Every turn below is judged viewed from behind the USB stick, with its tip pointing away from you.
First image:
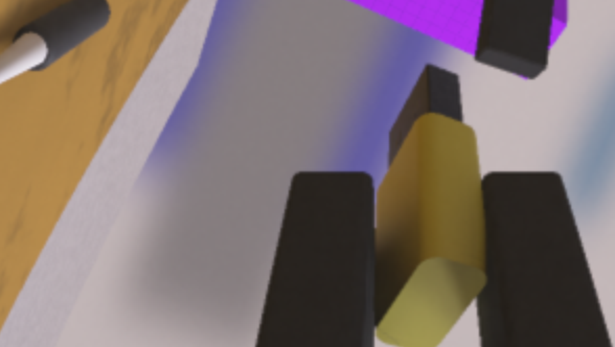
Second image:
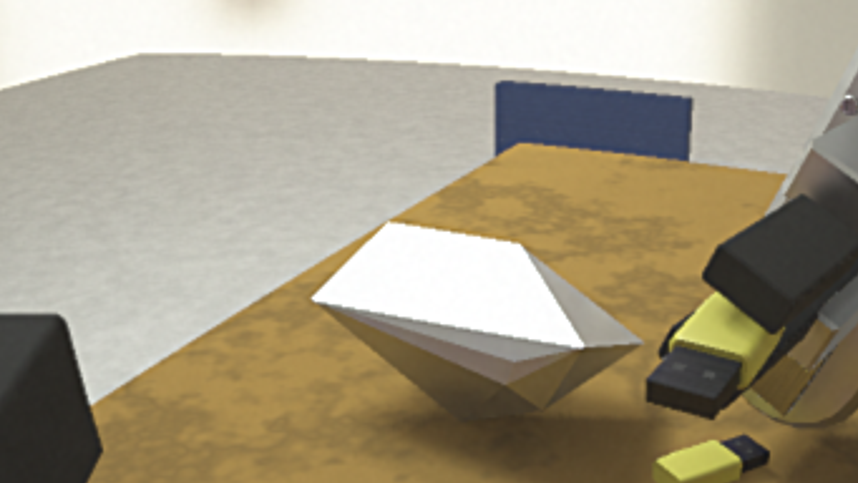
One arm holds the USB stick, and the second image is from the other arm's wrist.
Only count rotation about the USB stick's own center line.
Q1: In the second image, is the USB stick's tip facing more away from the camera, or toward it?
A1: toward

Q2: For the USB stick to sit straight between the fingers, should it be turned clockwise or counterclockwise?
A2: counterclockwise

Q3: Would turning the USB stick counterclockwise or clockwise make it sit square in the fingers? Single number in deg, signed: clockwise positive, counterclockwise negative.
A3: -24.0
